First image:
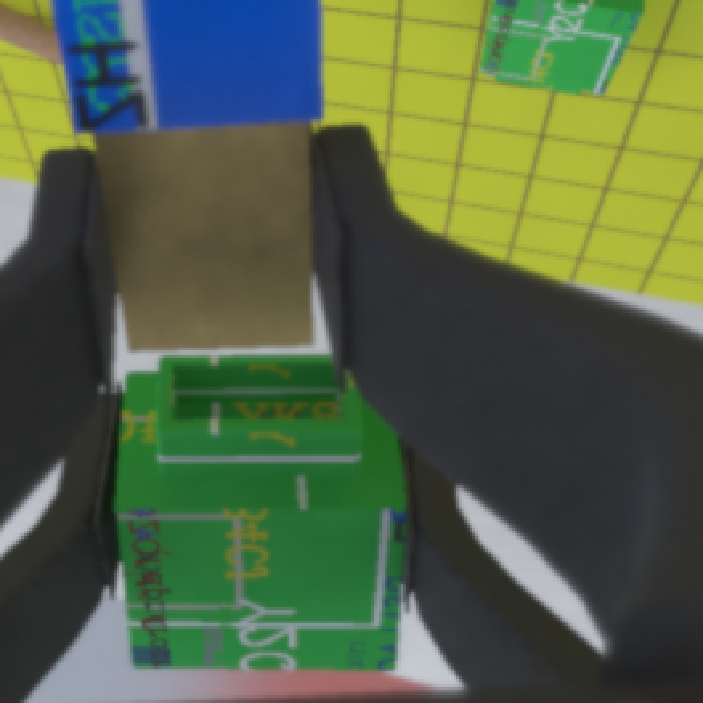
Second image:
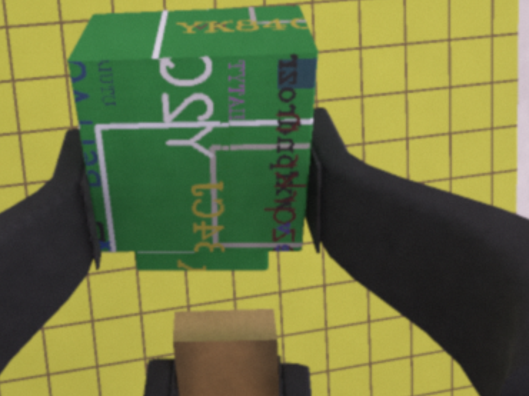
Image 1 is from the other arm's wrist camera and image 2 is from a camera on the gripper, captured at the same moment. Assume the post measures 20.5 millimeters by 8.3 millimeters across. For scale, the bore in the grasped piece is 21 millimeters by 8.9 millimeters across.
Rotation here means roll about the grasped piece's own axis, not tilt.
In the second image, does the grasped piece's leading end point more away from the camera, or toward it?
Away
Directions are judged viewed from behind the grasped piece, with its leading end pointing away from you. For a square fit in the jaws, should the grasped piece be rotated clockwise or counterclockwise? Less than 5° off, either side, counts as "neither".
neither
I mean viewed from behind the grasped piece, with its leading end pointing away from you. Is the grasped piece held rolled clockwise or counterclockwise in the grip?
Clockwise
